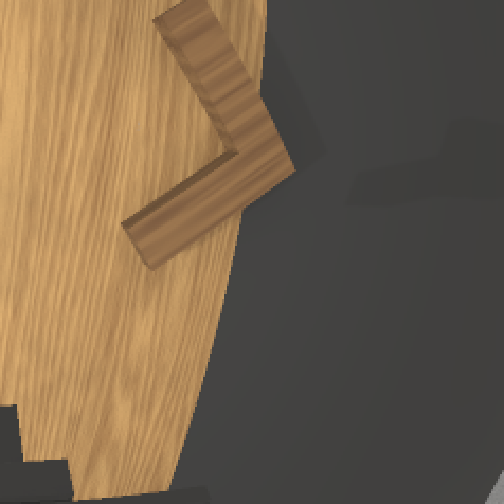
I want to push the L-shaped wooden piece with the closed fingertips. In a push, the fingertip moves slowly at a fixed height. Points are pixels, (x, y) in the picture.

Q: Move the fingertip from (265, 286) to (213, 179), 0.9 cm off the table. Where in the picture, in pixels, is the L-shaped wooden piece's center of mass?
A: (214, 141)

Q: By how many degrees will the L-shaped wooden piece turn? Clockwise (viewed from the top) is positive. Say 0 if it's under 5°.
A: 17
